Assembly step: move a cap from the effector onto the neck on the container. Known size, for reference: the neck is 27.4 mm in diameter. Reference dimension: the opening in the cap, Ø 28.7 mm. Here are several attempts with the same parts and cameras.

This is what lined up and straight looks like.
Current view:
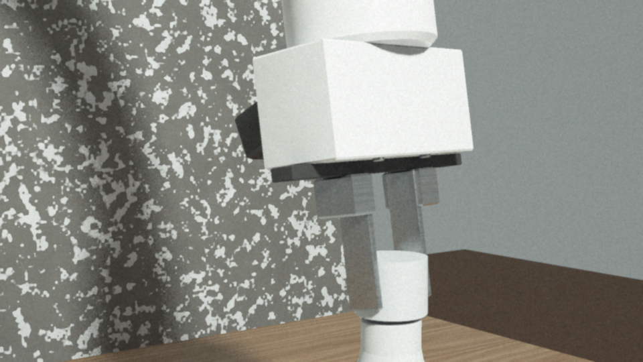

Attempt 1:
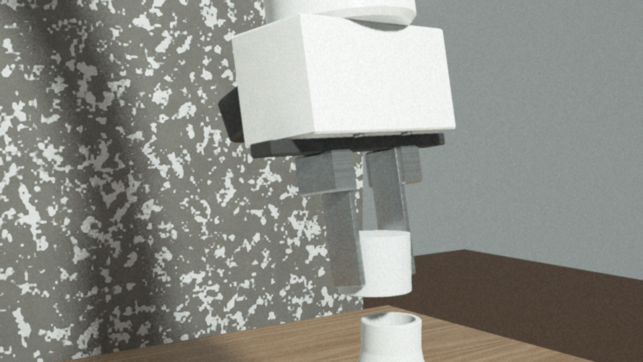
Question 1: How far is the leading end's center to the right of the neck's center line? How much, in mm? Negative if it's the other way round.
-7.2
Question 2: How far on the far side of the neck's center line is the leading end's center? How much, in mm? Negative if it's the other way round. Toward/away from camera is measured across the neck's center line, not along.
-0.7
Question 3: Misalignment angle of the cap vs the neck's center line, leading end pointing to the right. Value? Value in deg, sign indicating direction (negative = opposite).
1
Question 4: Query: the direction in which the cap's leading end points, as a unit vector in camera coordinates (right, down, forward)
[0.03, 1.00, 0.04]

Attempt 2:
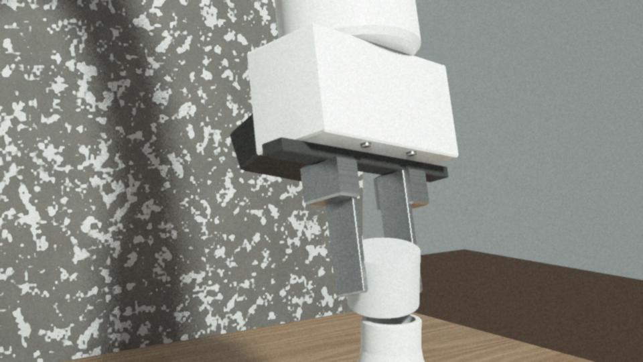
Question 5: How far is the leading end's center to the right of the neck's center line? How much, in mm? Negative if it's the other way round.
-3.5
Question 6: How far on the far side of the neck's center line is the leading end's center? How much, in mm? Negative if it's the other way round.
5.8
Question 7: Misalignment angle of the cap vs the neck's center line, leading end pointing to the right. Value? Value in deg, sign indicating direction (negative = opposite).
-1
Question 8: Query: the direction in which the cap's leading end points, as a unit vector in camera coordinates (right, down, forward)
[0.01, 0.96, 0.28]

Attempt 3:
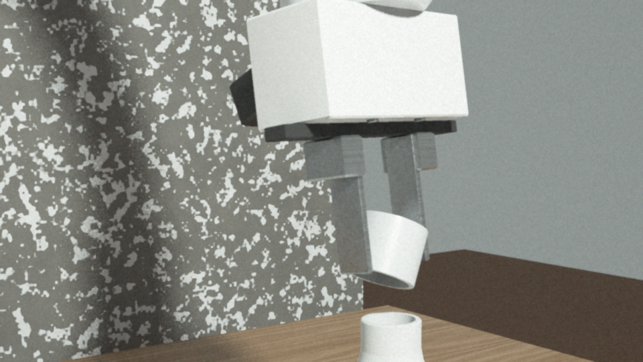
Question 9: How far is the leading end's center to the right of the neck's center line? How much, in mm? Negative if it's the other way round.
-5.8
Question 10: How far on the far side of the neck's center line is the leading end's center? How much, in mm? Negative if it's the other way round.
-4.5
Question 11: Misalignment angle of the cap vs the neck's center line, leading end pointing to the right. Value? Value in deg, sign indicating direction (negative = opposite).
-15
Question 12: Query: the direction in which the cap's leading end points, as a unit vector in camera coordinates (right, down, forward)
[-0.28, 0.93, -0.25]

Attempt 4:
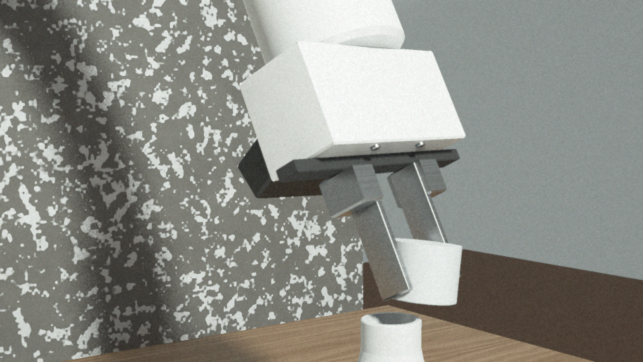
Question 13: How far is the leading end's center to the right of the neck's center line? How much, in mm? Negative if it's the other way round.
13.0
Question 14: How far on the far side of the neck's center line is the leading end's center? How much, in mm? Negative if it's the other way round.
4.5
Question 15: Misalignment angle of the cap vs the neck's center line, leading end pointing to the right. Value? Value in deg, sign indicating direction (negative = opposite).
-6
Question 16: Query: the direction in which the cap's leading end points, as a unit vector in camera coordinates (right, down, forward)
[-0.10, 0.99, 0.00]

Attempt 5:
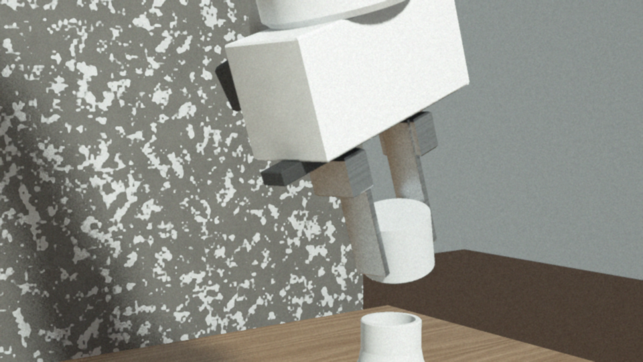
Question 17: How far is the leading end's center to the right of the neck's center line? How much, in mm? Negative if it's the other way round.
3.3
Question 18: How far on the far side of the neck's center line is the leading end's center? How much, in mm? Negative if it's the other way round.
4.9
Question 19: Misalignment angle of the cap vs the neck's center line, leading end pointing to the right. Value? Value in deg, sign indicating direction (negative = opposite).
5
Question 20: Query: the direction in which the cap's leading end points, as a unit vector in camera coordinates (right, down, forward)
[0.12, 0.91, 0.39]

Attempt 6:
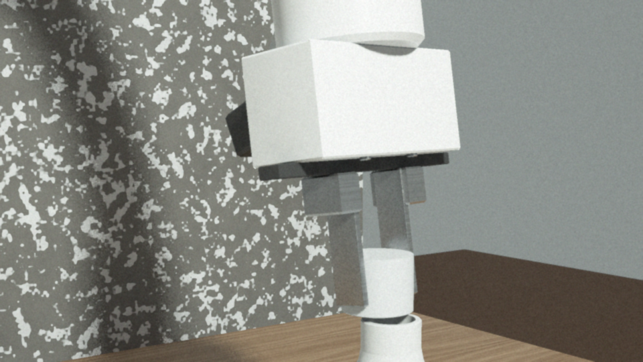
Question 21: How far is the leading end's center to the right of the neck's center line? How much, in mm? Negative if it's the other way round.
-6.2
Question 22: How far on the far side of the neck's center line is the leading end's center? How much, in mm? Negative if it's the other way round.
5.3
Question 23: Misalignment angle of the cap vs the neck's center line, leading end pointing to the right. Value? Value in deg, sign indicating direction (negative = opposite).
0
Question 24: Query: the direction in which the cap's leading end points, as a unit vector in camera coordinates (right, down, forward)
[0.01, 1.00, 0.08]
